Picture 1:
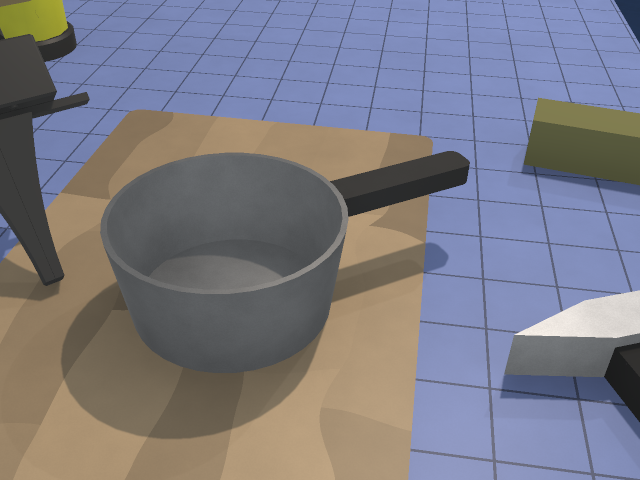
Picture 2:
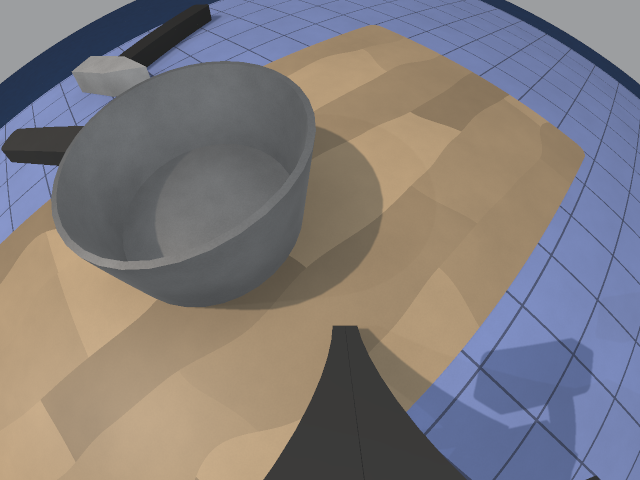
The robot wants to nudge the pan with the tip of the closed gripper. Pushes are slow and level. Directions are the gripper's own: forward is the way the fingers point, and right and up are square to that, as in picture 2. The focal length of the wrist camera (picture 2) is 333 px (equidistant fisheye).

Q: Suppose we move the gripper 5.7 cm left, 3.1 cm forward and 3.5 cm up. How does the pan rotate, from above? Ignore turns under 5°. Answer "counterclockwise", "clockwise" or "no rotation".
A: no rotation

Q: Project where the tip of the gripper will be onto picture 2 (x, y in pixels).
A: (239, 249)
